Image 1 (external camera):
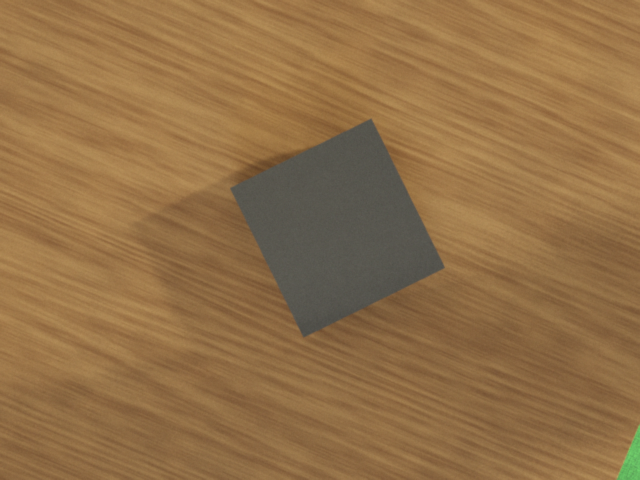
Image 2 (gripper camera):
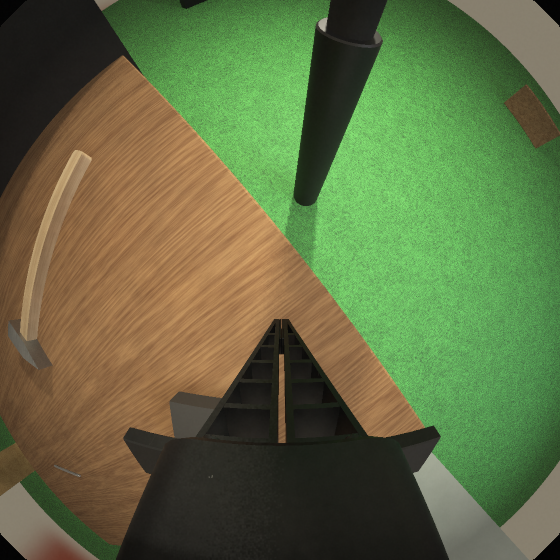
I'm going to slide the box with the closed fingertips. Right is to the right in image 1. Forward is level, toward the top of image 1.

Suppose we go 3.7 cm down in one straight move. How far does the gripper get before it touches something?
About 2.8 cm
